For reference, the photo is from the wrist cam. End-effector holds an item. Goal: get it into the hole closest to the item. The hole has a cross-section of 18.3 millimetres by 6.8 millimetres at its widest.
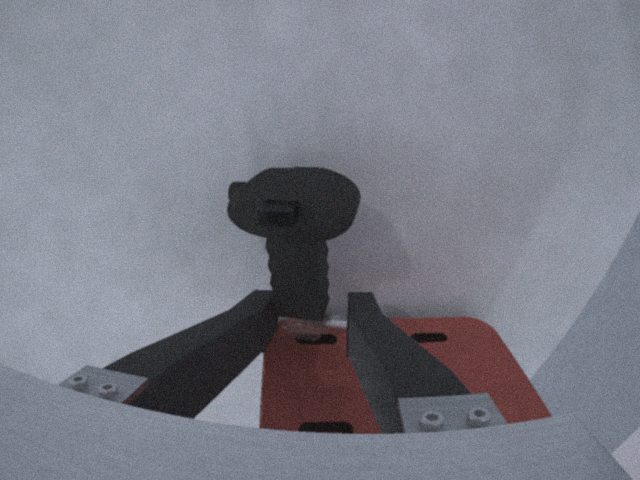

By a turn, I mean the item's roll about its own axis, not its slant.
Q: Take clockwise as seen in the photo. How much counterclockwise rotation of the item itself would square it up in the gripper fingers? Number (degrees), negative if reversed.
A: 8
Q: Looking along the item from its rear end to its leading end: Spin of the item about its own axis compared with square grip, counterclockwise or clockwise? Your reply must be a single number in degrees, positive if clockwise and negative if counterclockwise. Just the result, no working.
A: 8
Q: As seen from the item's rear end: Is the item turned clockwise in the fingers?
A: yes
